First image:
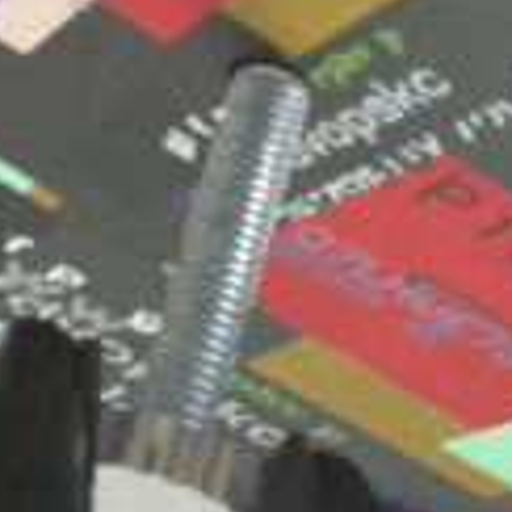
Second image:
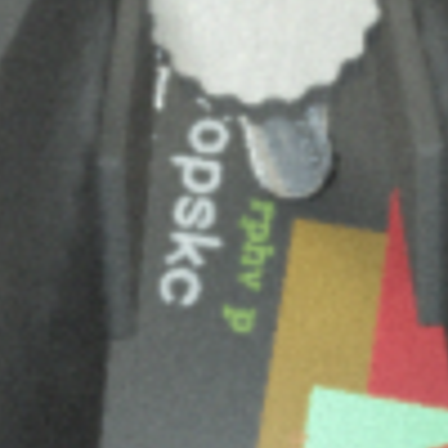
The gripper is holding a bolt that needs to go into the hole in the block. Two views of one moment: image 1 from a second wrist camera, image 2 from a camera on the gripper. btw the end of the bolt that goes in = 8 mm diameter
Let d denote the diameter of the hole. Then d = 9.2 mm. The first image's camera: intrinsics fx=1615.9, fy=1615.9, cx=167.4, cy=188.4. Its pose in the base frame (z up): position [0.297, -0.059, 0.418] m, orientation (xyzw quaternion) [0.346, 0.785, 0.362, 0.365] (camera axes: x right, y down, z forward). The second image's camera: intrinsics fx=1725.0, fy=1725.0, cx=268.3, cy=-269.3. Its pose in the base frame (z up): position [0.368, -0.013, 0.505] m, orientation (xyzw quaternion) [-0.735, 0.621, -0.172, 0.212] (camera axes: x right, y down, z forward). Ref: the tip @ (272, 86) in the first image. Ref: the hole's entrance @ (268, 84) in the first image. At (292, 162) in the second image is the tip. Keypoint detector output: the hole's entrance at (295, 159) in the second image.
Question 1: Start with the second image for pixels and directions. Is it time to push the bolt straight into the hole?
No. Tilt the bolt's tail end 3.2 degrees to the right, pivoting on its tip. Then push it straight in.
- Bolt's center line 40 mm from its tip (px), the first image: (163, 450)
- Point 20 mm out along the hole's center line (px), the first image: (206, 249)
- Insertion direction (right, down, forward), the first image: [0.32, -0.82, 0.47]
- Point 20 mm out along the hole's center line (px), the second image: (296, 92)
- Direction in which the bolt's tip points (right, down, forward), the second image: [0.06, 0.52, 0.85]
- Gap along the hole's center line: 0.0003 m
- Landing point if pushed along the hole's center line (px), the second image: (292, 163)
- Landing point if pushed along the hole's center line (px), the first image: (273, 84)
